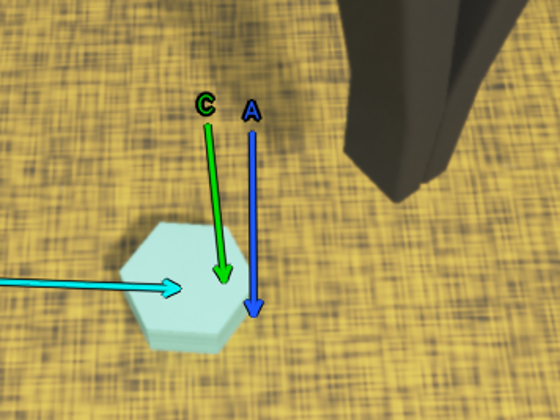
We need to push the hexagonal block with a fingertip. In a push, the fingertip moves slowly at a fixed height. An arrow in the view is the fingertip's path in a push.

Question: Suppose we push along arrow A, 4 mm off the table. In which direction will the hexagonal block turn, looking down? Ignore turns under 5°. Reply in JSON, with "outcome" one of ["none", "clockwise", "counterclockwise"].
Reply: {"outcome": "clockwise"}
